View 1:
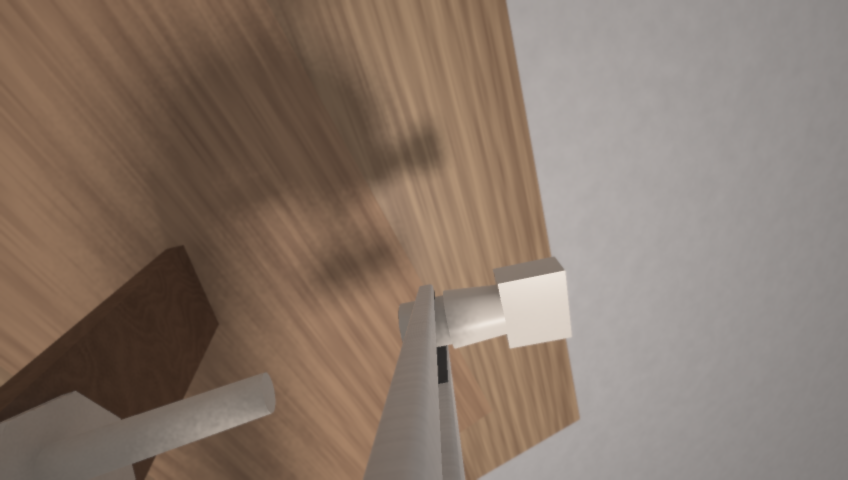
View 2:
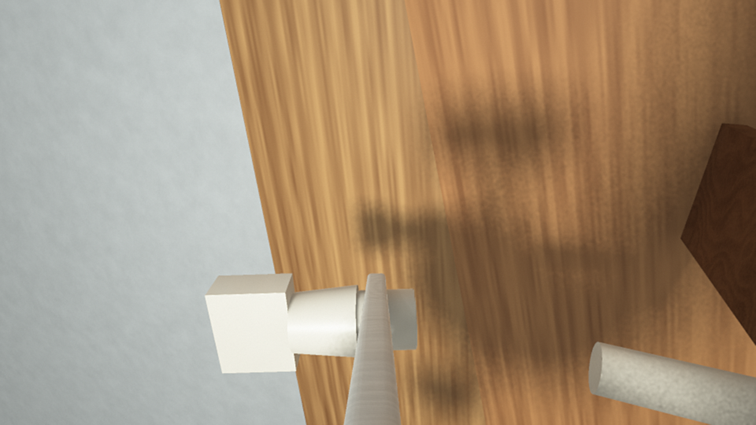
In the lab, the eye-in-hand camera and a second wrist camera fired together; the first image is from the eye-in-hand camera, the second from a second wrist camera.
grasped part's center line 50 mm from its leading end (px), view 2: [252, 323]
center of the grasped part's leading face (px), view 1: [404, 327]
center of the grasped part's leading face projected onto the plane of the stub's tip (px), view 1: [268, 372]
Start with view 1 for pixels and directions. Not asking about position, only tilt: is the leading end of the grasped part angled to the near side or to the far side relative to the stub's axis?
far side
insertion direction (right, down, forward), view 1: [-0.94, 0.25, -0.25]
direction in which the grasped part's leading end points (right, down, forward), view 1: [-0.97, 0.21, 0.09]
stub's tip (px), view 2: [595, 367]
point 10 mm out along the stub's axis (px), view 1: [299, 381]
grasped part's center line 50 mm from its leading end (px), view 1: [536, 301]
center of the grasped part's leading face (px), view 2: [415, 318]
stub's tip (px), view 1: [268, 392]
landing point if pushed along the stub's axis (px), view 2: [589, 360]
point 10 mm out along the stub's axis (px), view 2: [553, 357]
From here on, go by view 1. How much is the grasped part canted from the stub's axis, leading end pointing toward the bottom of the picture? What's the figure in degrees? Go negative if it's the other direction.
-8
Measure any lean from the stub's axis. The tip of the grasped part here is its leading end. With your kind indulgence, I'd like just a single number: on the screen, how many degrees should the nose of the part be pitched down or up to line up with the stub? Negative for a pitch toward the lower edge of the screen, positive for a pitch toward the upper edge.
-8°
